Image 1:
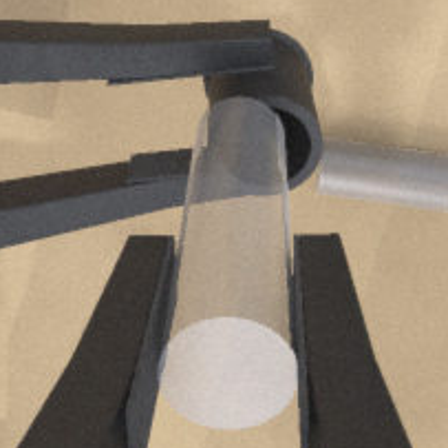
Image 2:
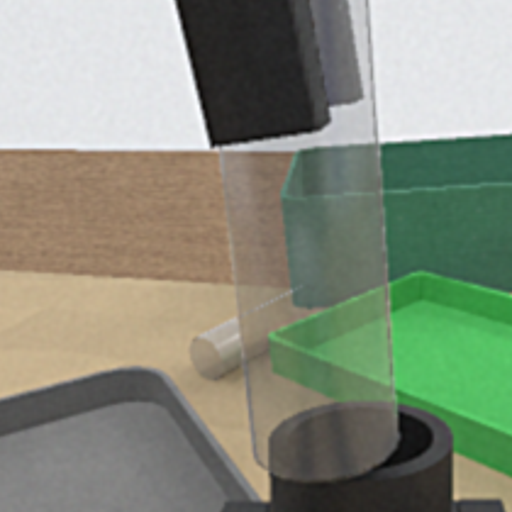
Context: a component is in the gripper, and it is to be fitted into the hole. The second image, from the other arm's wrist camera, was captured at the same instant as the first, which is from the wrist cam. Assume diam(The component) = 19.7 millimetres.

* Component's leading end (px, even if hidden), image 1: (240, 134)
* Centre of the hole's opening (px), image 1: (265, 147)
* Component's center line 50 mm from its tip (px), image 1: (232, 286)
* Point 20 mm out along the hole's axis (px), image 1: (270, 201)
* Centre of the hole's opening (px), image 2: (361, 436)
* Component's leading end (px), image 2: (326, 448)
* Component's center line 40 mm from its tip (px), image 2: (300, 158)
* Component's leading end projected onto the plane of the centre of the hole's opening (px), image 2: (326, 453)
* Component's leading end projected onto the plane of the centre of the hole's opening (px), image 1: (240, 133)

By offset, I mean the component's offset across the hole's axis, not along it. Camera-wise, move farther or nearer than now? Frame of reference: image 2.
Farther

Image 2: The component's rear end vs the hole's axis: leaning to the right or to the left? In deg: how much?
Left, 3.3°

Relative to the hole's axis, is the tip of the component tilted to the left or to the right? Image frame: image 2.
Right

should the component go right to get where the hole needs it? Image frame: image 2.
yes

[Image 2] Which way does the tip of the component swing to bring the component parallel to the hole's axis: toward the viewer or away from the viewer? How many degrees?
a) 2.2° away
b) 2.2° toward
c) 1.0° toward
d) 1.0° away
b

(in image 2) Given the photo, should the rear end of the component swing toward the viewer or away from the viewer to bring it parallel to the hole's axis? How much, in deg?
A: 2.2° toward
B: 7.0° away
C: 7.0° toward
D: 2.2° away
D
